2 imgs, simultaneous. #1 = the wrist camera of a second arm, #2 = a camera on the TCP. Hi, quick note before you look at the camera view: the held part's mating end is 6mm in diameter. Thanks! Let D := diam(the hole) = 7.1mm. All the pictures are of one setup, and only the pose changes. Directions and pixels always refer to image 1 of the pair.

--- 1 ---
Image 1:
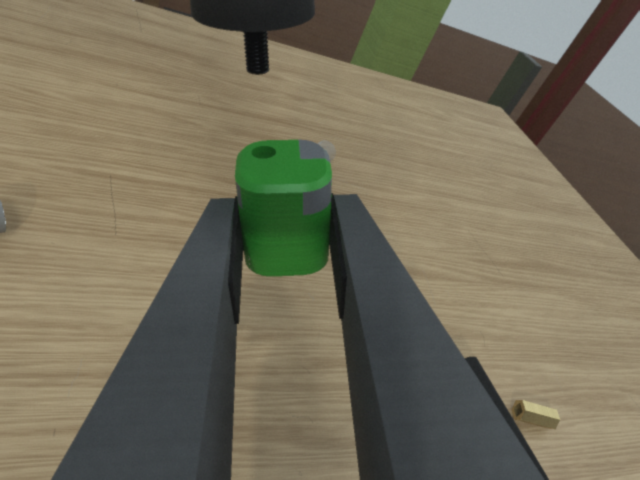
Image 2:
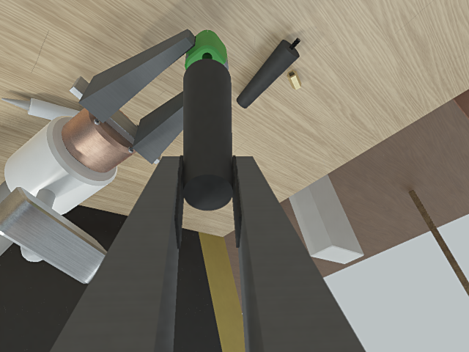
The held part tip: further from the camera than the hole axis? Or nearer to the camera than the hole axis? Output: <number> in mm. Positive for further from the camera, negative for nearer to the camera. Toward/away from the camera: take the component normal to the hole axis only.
0.0

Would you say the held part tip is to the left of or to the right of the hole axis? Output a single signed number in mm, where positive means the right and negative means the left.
0.0

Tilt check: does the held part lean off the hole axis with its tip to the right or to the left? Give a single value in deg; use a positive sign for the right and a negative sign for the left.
0
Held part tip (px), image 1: (258, 70)
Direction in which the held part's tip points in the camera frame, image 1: [-0.02, 0.74, 0.67]

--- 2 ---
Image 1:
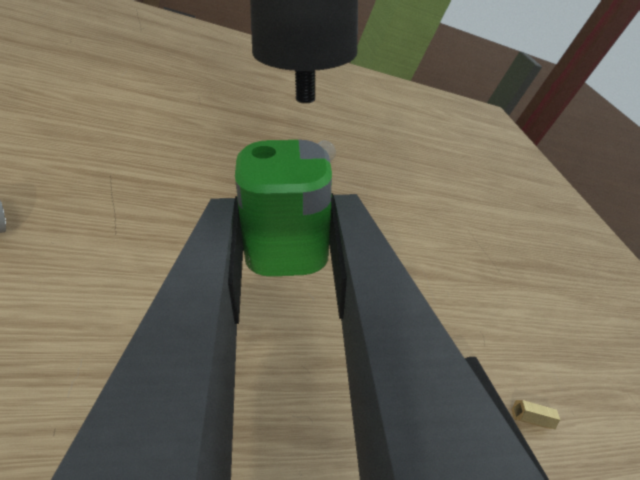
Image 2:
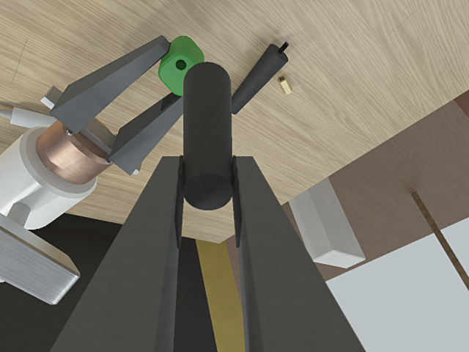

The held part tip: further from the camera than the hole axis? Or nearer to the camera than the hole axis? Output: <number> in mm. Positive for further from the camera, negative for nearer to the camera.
11.4

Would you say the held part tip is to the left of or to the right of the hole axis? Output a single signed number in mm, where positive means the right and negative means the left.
12.6

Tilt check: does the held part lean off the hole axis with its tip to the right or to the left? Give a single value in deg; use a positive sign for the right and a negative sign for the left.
1
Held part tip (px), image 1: (305, 99)
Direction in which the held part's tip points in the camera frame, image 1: [-0.01, 0.75, 0.66]

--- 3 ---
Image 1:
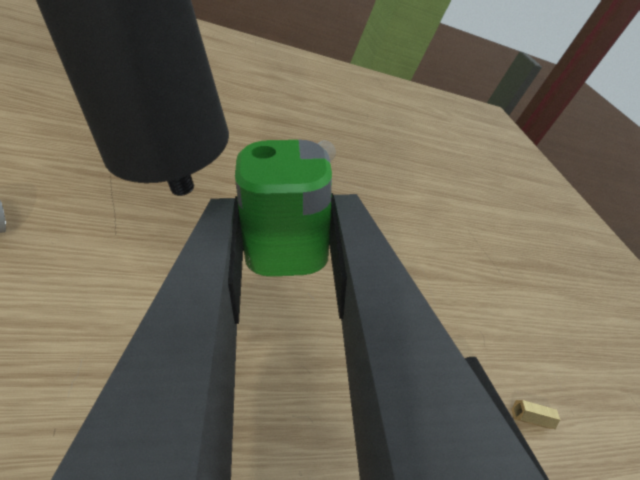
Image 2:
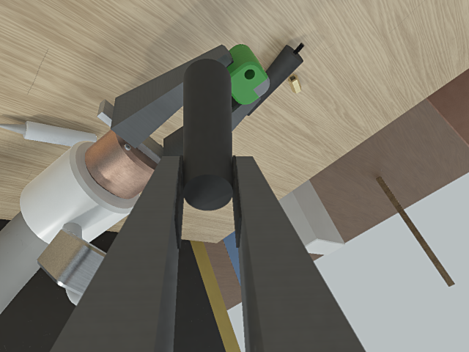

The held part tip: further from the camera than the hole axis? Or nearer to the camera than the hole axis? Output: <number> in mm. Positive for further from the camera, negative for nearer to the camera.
-16.7

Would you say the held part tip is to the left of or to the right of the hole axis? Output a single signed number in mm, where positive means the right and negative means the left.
-22.3

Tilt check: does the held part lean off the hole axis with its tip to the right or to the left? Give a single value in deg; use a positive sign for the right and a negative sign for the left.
5
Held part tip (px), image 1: (182, 188)
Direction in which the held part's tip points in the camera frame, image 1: [0.05, 0.67, 0.74]
